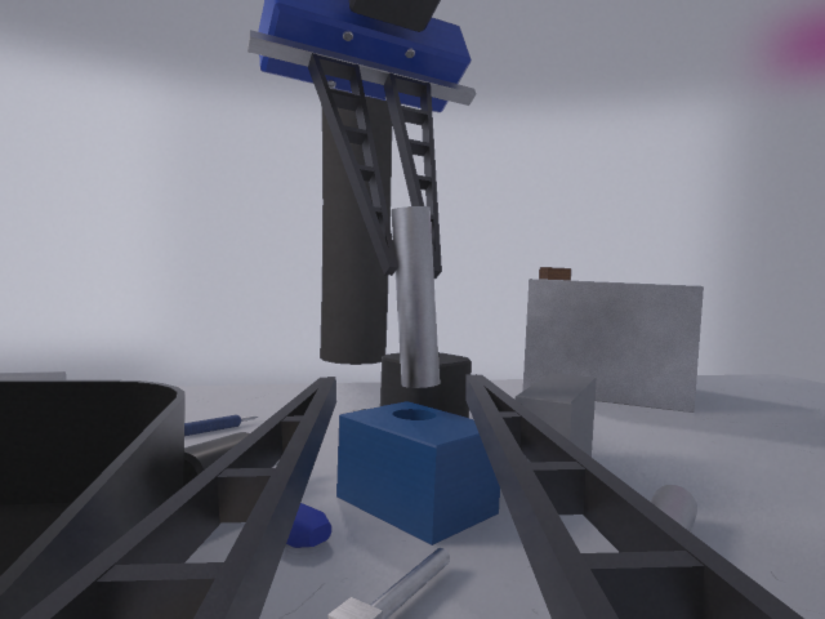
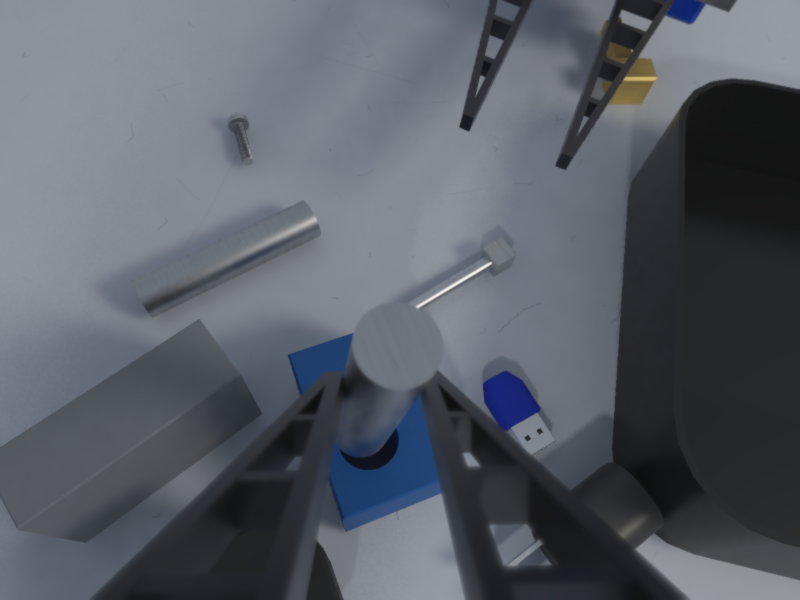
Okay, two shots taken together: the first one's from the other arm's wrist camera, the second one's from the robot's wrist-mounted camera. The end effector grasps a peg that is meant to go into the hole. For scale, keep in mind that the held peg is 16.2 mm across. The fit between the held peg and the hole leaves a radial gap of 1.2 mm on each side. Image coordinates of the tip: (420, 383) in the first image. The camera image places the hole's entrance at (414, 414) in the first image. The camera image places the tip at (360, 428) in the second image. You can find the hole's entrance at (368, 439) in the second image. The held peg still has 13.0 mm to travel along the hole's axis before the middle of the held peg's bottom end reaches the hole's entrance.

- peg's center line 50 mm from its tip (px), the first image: (413, 265)
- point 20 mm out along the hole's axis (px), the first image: (416, 367)
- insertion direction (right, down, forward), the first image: [-0.04, 1.00, 0.06]
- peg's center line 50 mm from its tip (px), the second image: (381, 381)
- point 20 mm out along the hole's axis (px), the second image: (369, 422)
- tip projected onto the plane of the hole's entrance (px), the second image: (360, 439)
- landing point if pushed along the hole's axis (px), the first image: (419, 414)
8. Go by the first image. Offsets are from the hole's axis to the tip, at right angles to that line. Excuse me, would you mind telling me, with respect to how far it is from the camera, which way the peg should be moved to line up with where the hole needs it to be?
Nearer the camera
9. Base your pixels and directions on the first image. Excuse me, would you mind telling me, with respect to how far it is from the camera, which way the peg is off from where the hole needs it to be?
Too far from the camera
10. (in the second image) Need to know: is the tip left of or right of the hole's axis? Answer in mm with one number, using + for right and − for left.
-2.5
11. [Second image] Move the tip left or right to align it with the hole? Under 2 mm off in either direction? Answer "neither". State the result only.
right
